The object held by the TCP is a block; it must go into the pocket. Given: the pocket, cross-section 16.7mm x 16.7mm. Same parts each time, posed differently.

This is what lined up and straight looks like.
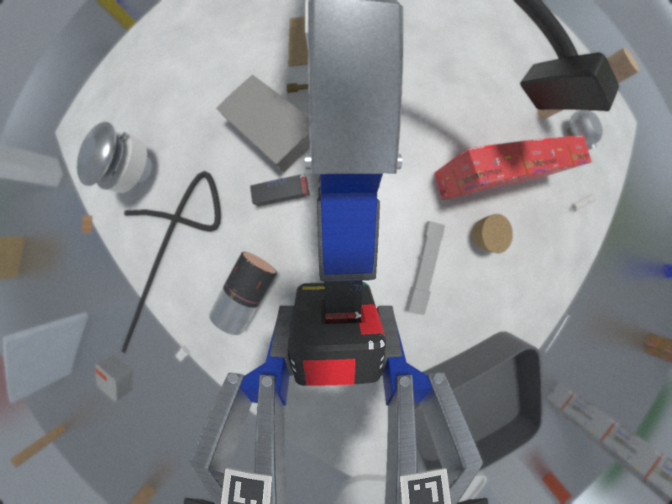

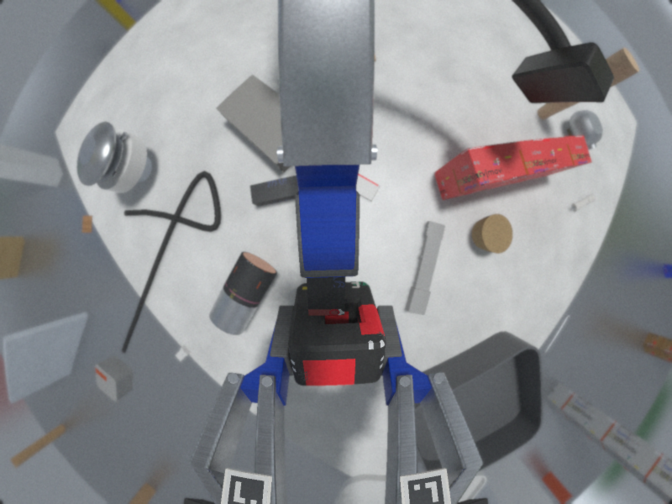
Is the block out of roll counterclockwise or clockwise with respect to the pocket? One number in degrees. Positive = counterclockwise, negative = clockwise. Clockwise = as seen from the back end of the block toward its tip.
0
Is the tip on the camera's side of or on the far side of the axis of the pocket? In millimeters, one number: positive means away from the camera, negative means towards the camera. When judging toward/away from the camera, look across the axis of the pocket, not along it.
-0.2
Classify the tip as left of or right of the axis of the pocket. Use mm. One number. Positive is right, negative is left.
-7.4
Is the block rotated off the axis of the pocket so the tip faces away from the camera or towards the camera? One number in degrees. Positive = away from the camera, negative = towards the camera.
+1

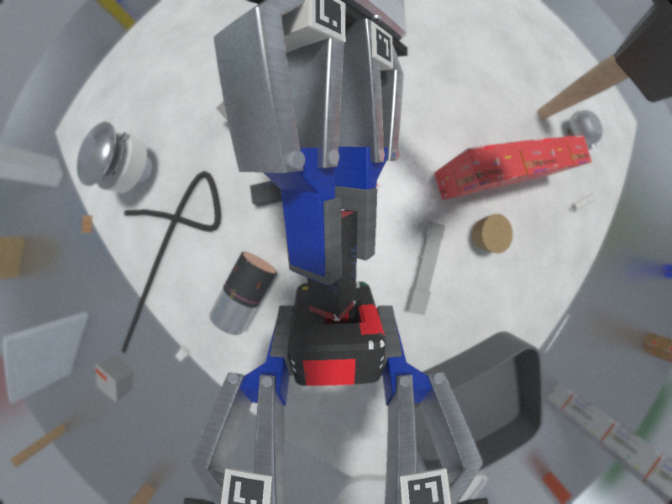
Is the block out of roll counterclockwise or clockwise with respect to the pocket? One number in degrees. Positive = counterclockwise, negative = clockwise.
-34
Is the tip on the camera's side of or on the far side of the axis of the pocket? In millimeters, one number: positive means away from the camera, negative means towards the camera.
-0.1
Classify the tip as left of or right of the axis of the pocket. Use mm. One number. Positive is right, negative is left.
-4.3
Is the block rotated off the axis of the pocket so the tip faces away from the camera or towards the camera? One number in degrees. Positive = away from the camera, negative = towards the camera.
0

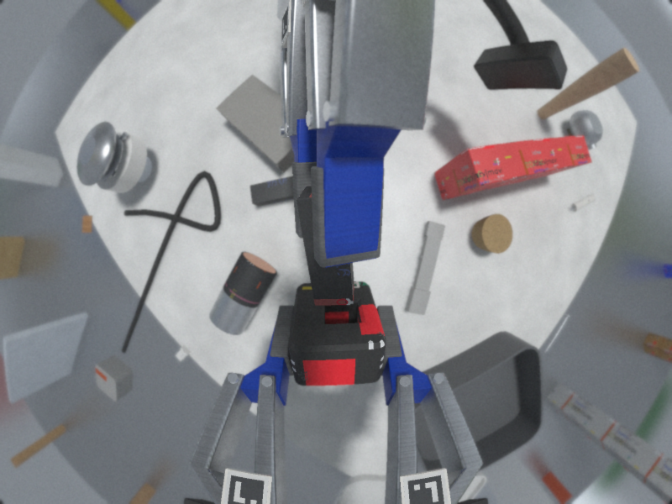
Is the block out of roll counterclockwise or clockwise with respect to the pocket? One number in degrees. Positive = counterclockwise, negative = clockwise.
-7
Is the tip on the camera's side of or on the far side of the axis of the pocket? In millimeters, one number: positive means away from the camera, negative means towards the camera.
-5.0
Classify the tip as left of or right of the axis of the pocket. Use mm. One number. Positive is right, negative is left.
-2.9
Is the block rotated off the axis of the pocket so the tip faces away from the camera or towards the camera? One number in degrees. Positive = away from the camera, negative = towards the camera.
+6

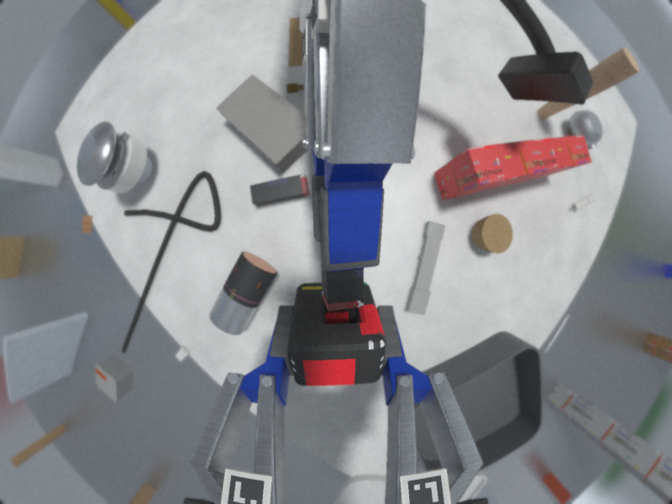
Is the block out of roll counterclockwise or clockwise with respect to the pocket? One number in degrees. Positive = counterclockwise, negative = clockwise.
+9
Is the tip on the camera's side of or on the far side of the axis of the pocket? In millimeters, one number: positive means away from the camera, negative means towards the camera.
-0.2
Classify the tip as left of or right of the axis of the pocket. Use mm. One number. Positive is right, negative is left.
-0.2
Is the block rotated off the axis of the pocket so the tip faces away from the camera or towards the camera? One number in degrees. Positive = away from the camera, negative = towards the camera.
-6

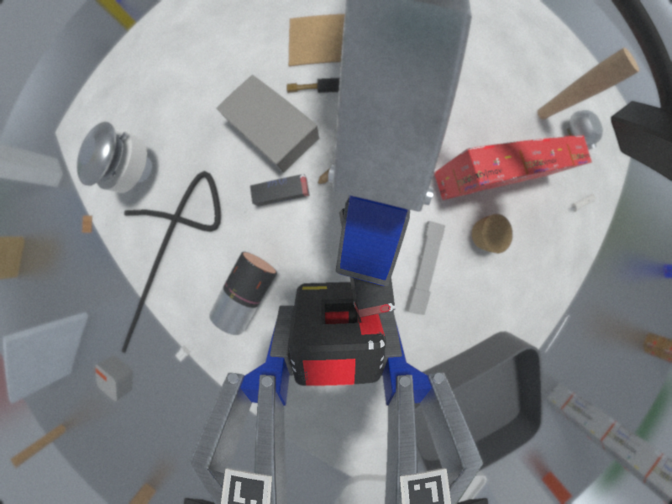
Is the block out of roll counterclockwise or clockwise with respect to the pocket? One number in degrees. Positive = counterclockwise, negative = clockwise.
+3
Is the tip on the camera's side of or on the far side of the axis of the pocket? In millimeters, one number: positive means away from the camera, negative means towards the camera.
-3.6
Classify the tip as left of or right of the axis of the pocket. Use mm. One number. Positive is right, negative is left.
+14.6
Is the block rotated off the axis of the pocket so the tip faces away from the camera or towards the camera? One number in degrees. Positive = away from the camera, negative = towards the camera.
-17

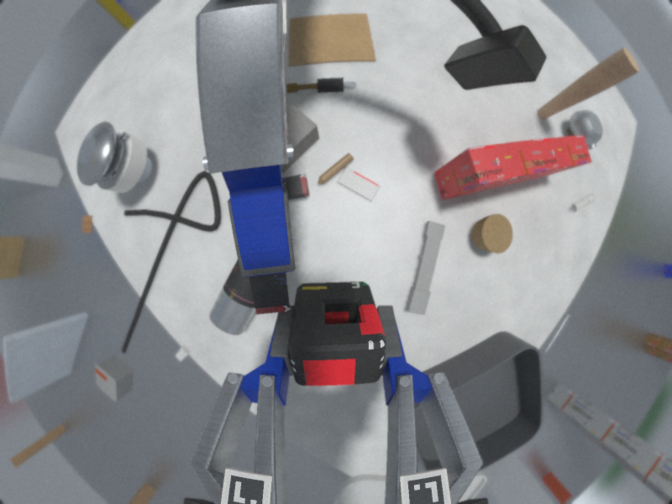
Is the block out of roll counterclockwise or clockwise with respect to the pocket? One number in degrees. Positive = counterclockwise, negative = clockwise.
+10
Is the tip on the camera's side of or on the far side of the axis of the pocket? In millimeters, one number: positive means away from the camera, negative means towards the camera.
+5.6
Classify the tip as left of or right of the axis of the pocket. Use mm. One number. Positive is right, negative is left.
-32.5
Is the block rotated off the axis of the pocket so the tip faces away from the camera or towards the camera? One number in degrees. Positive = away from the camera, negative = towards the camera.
0

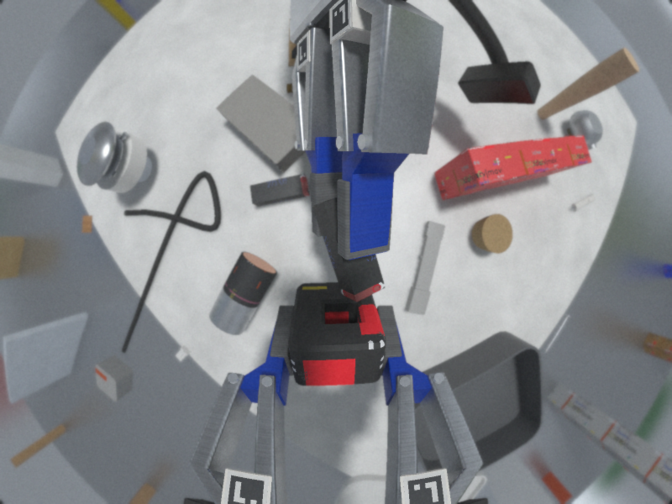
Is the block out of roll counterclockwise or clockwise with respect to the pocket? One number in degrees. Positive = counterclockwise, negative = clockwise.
+23
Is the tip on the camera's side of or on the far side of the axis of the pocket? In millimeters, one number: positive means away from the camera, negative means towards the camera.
+5.3
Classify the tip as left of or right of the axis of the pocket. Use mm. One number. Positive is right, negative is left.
+9.8
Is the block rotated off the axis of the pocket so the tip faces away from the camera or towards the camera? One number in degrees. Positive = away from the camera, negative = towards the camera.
-11
